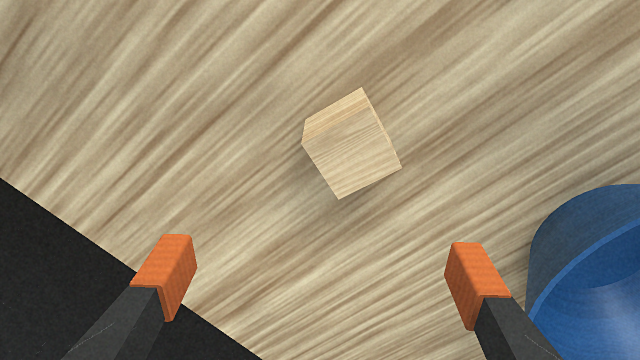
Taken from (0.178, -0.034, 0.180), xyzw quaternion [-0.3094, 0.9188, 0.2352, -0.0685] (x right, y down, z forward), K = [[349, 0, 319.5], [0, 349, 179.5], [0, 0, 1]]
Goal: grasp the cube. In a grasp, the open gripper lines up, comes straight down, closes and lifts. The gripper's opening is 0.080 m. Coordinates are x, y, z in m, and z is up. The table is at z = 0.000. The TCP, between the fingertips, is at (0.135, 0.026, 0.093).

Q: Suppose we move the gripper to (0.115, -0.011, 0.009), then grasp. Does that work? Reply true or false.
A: false

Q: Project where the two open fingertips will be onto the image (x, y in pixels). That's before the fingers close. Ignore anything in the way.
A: (319, 116) and (478, 120)

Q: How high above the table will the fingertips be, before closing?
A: 0.009 m

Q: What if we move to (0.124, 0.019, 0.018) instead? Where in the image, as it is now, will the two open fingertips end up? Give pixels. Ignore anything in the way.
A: (269, 157) and (426, 161)

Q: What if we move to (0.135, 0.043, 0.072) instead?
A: (193, 243) and (397, 249)

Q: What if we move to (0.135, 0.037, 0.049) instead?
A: (218, 201) and (398, 206)

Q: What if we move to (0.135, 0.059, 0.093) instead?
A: (152, 309) and (377, 316)

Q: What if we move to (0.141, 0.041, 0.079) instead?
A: (174, 244) and (392, 250)

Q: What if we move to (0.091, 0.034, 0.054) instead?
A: (301, 252) and (475, 257)
